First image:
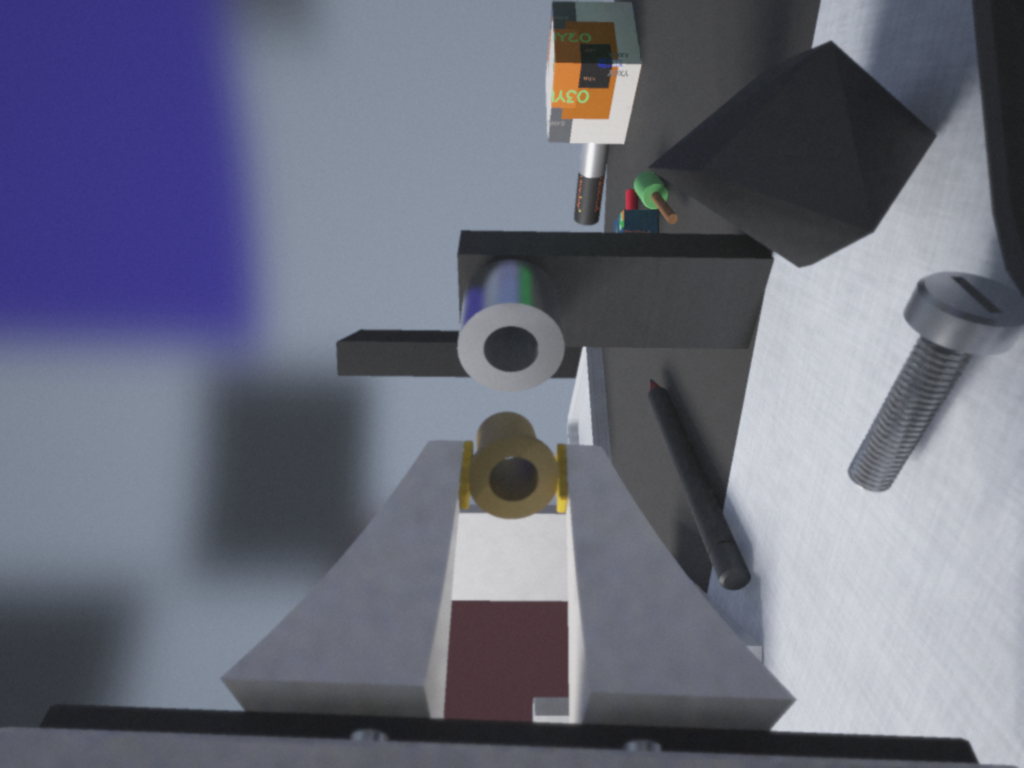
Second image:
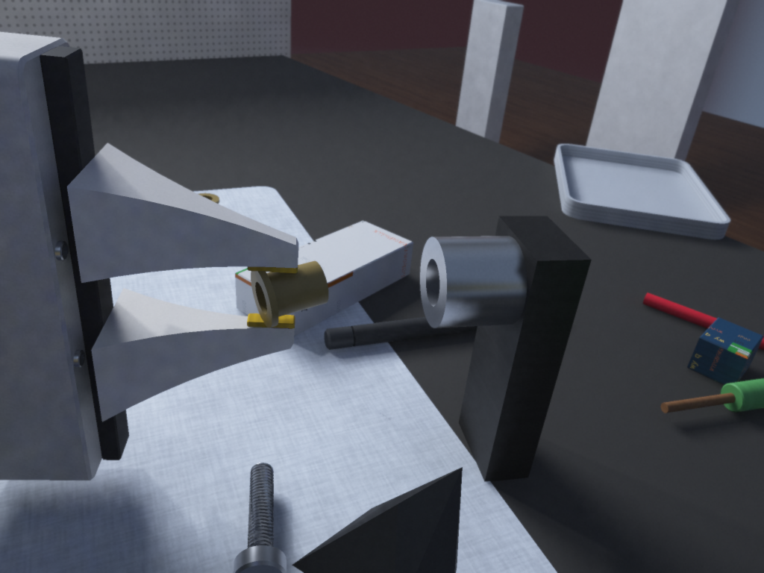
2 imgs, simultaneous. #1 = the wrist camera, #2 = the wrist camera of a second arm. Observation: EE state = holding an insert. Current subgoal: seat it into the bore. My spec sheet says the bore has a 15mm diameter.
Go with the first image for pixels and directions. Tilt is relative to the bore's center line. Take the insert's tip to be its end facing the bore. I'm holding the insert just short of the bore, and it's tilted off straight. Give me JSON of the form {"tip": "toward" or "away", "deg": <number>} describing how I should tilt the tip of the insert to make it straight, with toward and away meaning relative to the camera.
{"tip": "toward", "deg": 17}

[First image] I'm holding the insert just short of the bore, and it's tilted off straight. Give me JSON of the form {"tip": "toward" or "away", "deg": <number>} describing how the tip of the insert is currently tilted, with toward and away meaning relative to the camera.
{"tip": "away", "deg": 17}

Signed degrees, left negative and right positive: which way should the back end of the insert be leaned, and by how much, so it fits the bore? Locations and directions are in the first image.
-5°

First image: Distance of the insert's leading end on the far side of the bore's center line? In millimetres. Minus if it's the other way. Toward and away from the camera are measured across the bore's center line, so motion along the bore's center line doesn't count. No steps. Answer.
-0.1

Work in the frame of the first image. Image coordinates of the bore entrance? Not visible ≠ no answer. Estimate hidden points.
[511, 349]

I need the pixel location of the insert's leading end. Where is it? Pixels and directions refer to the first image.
[505, 439]

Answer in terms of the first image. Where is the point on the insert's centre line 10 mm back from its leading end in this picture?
[510, 459]

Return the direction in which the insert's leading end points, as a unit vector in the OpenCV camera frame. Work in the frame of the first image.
[-0.10, -0.33, 0.94]

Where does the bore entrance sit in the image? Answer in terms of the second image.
[432, 282]

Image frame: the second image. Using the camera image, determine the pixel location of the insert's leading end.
[319, 282]

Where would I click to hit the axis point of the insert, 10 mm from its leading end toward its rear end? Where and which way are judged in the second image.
[288, 290]

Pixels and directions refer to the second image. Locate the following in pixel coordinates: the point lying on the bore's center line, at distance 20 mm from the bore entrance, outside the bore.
[370, 284]

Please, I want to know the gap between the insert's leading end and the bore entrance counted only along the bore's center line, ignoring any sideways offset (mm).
35.8

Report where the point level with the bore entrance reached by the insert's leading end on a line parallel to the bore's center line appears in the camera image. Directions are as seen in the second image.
[433, 279]

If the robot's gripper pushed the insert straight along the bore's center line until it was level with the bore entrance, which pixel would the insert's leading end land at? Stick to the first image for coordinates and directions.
[506, 349]

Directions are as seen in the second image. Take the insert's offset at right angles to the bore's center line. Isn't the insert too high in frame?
Yes
